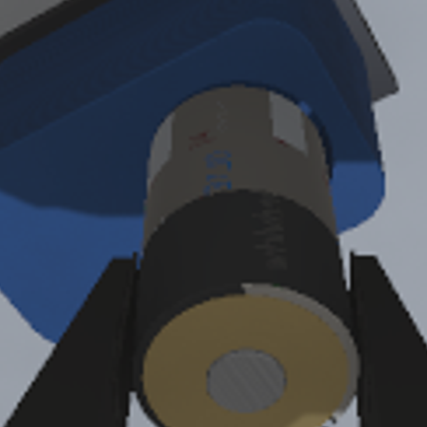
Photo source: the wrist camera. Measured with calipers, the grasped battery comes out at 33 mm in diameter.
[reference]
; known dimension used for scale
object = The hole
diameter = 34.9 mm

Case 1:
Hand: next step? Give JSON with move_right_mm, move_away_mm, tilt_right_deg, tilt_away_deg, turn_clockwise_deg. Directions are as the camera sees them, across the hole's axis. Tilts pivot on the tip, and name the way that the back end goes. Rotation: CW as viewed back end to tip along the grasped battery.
{"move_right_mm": 0.9, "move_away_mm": 1.2, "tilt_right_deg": -2, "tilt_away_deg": 0, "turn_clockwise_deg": 0}
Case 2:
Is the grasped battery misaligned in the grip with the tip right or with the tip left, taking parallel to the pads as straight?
Left
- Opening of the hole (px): [242, 164]
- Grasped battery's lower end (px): [237, 165]
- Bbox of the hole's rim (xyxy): [151, 81, 333, 239]
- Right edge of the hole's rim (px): [333, 167]
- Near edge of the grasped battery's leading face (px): [240, 85]
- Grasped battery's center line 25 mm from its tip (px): [240, 239]
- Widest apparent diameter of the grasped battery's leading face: 175 px
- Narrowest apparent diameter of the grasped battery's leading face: 151 px
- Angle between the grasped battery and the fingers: 2 degrees
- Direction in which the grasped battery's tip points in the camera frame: [-0.02, -0.59, 0.81]
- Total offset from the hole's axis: 1.5 mm
